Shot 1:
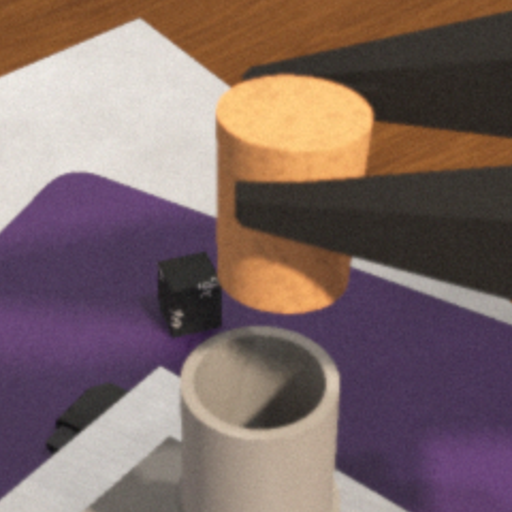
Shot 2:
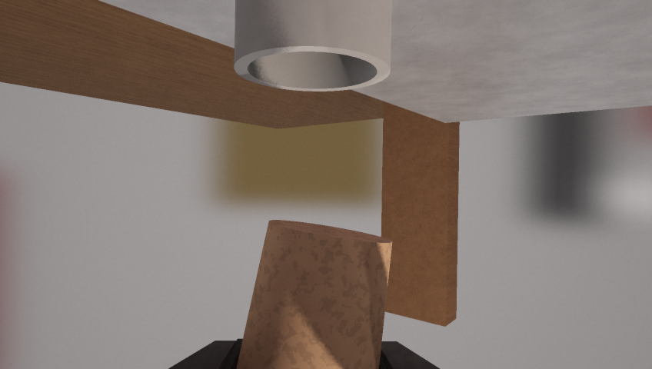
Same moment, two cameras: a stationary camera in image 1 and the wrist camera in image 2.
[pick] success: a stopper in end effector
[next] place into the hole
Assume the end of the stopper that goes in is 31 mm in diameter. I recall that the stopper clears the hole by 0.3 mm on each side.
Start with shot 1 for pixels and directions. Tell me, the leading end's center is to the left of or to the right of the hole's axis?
right
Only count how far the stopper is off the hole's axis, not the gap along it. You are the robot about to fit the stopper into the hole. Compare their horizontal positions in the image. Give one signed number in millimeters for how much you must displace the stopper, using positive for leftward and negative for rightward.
+4.6 mm
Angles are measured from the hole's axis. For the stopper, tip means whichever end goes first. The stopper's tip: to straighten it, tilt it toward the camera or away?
Away, by 8°.
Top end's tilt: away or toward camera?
away
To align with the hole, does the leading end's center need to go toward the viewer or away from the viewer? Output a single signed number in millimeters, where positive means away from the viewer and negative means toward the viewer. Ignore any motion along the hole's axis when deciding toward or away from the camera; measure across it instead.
4.8
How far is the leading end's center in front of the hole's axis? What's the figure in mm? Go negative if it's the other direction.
4.8
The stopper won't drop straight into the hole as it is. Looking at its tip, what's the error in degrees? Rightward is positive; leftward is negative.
-2°
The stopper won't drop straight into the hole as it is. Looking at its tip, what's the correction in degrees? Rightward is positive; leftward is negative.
+2°
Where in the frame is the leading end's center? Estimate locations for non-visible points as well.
(282, 275)
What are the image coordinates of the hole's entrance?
(259, 381)
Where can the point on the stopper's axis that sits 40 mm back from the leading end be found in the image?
(293, 117)
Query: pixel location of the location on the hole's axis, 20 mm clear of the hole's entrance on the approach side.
(261, 320)
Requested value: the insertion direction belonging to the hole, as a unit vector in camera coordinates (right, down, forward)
[0.01, 0.74, 0.67]
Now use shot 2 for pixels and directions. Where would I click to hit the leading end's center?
(330, 230)
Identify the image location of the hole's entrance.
(312, 73)
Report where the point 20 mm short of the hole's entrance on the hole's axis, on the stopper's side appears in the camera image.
(311, 154)
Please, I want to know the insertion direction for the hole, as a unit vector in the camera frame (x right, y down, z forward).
[0.02, -1.00, 0.00]
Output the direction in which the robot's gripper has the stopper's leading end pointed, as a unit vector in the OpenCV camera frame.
[0.16, -0.99, 0.04]
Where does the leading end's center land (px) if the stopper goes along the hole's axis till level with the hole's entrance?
(333, 68)
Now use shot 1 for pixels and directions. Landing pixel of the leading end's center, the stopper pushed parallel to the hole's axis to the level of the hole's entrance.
(279, 396)
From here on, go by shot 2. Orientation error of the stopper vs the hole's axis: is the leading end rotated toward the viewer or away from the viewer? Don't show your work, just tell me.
away
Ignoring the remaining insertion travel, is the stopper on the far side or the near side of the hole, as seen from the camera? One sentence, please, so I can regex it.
It is on the near side.
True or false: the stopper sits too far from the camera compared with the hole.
False
